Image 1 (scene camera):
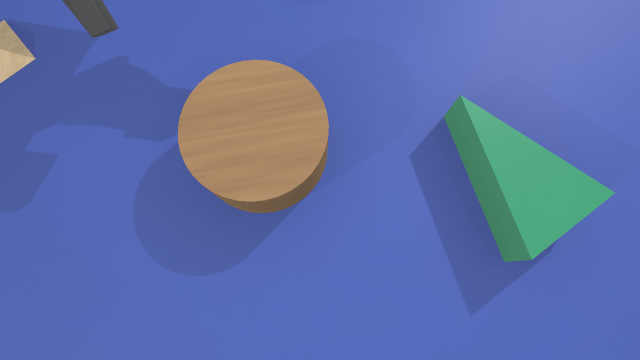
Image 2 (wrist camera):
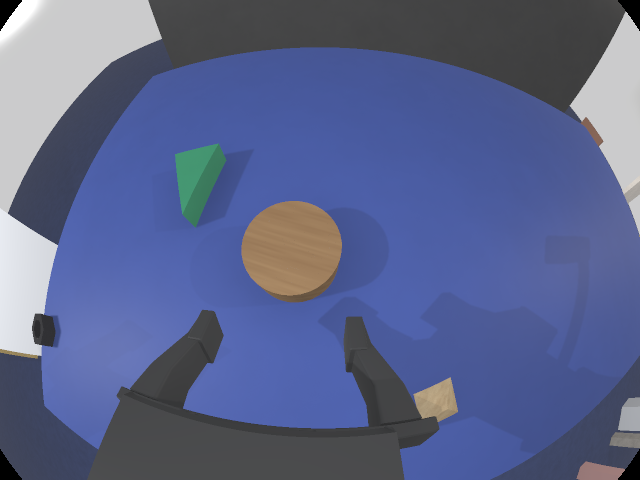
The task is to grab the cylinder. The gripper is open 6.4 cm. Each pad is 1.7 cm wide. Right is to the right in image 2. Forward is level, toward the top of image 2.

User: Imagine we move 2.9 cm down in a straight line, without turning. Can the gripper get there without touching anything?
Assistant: Yes.
